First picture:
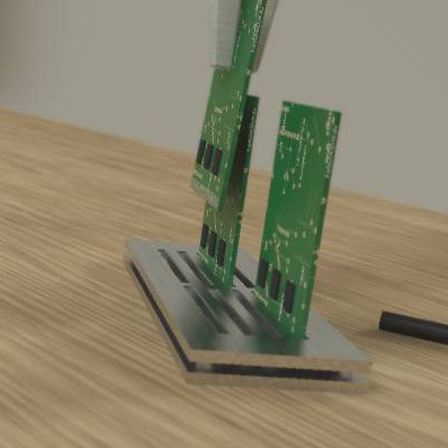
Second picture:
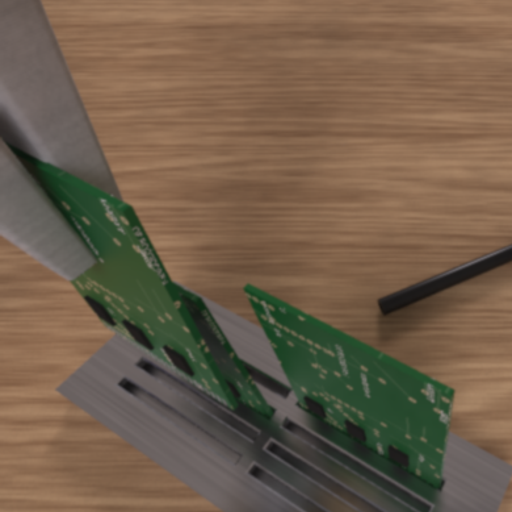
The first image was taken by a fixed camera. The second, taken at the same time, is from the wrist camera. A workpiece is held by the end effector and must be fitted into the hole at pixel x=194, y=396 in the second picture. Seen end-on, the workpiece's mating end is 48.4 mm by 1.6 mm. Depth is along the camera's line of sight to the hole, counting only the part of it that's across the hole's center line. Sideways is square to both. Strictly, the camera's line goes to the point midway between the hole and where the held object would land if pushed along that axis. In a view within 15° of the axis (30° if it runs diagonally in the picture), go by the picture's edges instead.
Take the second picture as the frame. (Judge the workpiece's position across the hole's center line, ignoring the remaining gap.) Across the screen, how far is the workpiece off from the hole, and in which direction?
1 mm to the right
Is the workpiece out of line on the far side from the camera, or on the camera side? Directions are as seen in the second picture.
On the camera side, 3 mm.
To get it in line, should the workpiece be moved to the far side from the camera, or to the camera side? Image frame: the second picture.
To the far side from the camera, 3 mm.
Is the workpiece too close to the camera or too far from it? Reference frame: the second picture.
Too close
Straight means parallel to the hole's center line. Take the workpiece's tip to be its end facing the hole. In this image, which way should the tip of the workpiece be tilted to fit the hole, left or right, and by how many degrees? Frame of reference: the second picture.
Right, 4 degrees
